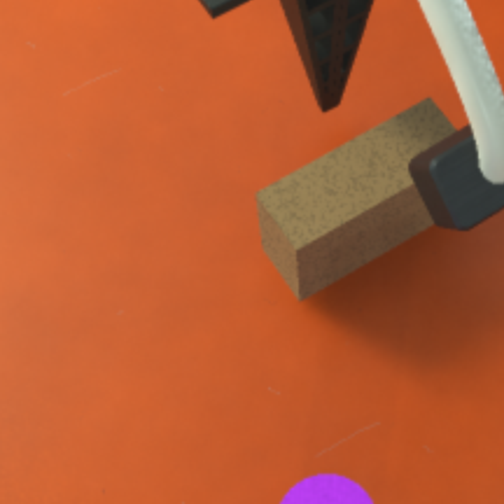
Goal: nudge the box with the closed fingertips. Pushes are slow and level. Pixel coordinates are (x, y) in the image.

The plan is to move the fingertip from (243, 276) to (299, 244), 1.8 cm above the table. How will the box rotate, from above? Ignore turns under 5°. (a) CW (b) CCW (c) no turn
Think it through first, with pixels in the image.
In the image, it goes mostly right.
The center of mass is at (363, 201). Projected to the push's height, it's at (363, 208).
The push's line passes through the center of mass.
Pushing right, through the center of mass, slides it with almost no turn.
Answer: c
